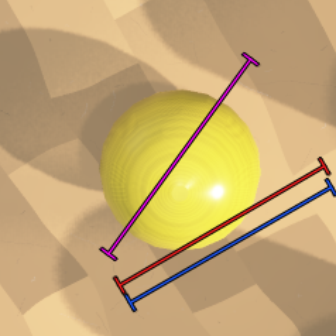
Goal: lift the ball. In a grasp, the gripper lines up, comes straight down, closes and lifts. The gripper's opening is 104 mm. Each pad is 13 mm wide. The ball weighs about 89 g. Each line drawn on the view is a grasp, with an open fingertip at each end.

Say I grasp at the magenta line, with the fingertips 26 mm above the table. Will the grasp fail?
No
